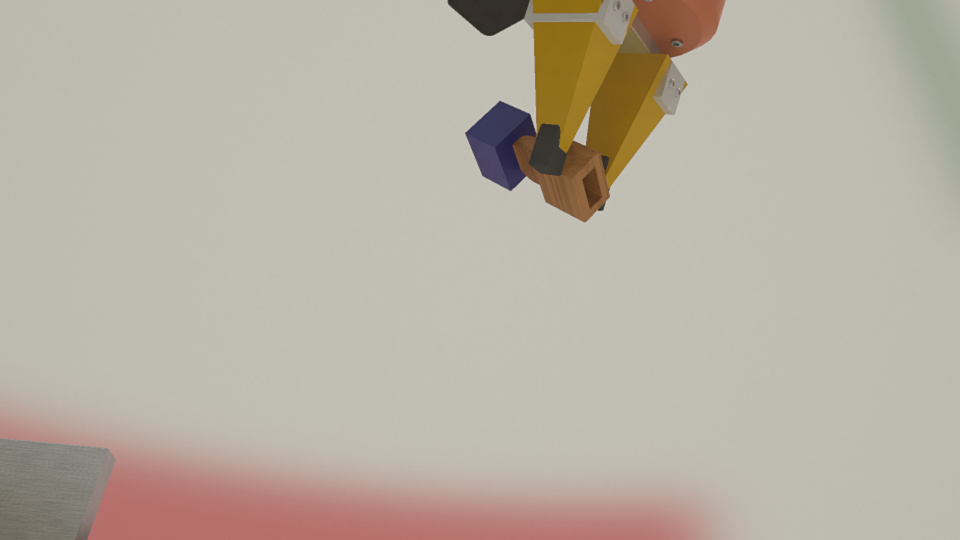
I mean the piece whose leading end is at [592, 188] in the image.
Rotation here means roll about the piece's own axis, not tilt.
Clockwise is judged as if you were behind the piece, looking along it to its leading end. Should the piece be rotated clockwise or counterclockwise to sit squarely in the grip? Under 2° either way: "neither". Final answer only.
Clockwise
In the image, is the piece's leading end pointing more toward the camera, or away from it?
Toward
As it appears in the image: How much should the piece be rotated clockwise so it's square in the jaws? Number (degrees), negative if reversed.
-24
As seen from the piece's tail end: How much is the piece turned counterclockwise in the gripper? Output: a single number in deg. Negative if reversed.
24
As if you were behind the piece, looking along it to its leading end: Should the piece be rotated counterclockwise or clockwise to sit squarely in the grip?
Clockwise
